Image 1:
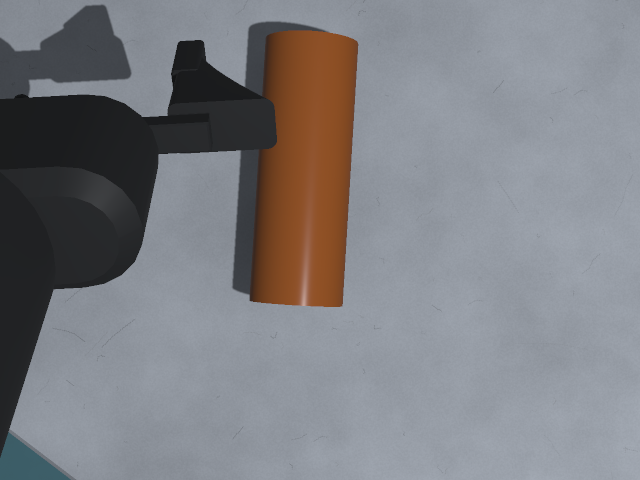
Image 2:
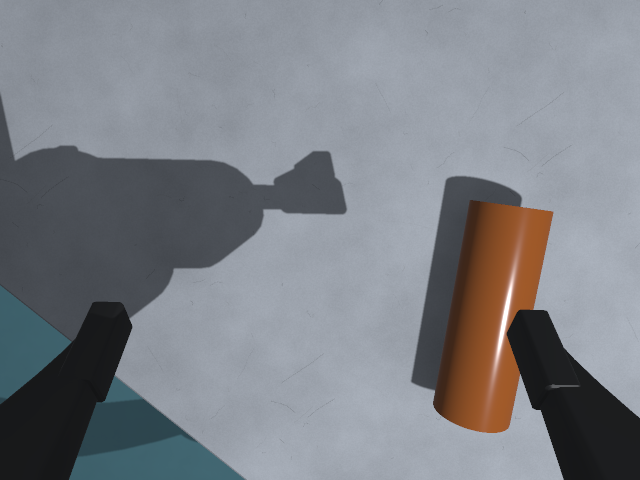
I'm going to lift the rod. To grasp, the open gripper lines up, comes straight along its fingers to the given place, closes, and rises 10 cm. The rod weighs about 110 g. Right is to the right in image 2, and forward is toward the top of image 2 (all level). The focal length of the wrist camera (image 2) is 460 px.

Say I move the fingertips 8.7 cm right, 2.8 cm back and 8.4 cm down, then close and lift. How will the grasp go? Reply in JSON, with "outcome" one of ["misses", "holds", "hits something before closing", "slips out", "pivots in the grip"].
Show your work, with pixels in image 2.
Open fingertips: (396, 320) and (619, 324)
Their height above the table: 4.0 cm
Way in: clear.
The fingers overlap it by 0.1 cm from their tips.
They meet a corner or a slope.
That's too steep for friction to hold.
Answer: {"outcome": "slips out"}

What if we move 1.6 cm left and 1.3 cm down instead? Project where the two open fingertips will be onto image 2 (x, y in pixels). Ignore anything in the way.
(91, 301) and (438, 308)

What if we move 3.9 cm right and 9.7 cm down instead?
(294, 254) and (509, 259)

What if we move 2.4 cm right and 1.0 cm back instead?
(218, 350) and (595, 357)
